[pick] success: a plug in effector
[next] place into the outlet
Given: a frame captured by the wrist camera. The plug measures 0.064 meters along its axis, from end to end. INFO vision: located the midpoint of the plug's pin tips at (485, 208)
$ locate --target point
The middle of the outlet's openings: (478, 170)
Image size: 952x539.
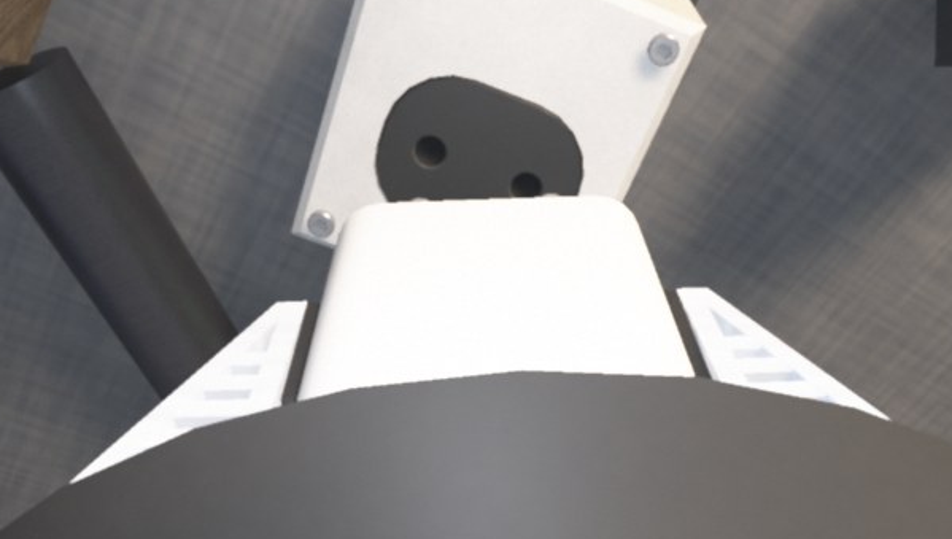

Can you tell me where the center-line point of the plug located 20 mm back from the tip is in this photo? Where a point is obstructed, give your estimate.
(488, 272)
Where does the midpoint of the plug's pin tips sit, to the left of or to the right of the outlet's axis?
right
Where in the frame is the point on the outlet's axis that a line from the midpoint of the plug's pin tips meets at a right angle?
(458, 257)
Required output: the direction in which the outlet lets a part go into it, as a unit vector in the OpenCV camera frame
[0.09, -0.52, 0.85]
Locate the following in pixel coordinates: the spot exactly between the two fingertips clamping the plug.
(492, 345)
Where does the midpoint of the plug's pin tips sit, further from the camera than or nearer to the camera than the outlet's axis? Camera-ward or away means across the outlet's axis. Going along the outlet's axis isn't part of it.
nearer
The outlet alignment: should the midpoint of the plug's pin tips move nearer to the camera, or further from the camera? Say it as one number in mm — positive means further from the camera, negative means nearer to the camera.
+8.6
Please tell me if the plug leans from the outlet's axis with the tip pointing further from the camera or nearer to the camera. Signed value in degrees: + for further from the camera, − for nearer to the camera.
-1
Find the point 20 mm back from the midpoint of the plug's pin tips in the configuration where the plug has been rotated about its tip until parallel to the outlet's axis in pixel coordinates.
(473, 267)
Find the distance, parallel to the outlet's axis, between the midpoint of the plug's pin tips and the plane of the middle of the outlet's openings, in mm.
38.4 mm
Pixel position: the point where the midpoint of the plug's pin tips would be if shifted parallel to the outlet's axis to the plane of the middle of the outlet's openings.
(500, 128)
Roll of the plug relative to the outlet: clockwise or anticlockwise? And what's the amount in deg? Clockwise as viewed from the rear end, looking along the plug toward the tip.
anticlockwise, 22°
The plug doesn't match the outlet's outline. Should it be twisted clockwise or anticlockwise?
clockwise
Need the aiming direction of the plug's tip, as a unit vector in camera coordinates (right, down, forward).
[-0.01, -0.56, 0.83]
